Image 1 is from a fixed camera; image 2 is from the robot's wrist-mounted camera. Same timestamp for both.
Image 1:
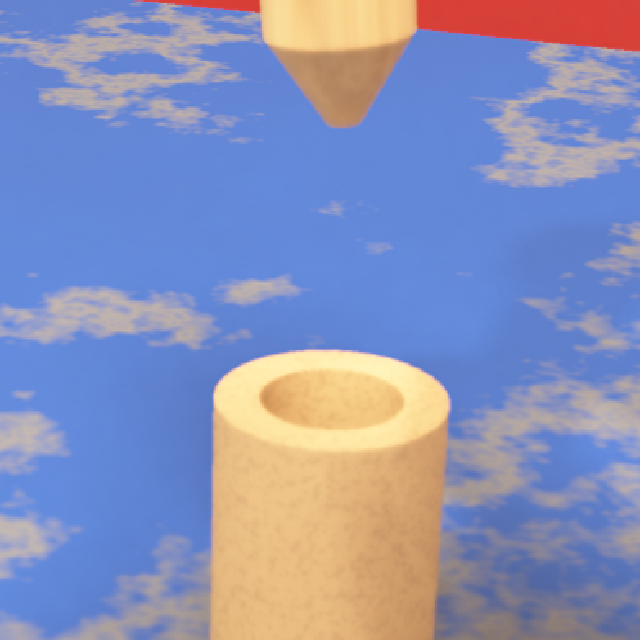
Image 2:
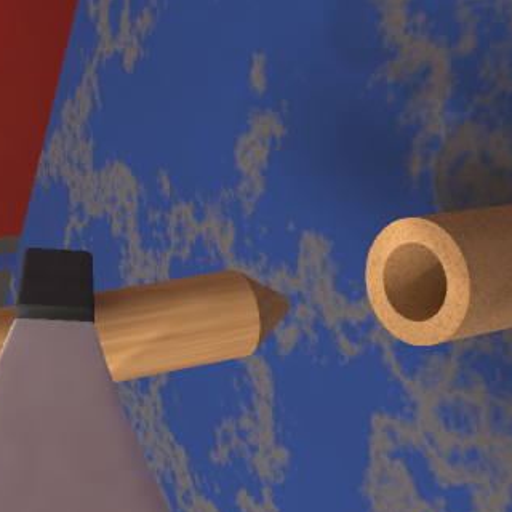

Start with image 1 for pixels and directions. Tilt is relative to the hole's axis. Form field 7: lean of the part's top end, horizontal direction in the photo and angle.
Left, 5°
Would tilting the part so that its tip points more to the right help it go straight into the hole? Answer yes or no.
no
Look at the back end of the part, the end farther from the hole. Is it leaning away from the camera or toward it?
Away
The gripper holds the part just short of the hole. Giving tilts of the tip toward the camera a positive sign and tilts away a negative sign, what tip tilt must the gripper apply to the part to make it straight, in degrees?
-4°
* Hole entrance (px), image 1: (331, 398)
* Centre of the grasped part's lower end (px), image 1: (344, 123)
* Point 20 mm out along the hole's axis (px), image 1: (338, 236)
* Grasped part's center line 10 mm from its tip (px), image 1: (339, 31)
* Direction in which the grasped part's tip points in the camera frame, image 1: [0.07, 0.90, 0.44]
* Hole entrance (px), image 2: (413, 282)
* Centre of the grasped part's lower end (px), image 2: (283, 304)
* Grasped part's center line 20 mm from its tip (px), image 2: (189, 321)
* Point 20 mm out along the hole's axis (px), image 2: (337, 295)
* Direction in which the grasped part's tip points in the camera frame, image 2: [0.95, -0.16, 0.26]
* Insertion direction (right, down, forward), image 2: [0.92, -0.14, 0.36]
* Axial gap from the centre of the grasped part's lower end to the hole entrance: 33.2 mm
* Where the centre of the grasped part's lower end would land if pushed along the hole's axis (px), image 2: (413, 282)
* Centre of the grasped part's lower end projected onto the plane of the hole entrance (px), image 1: (332, 398)
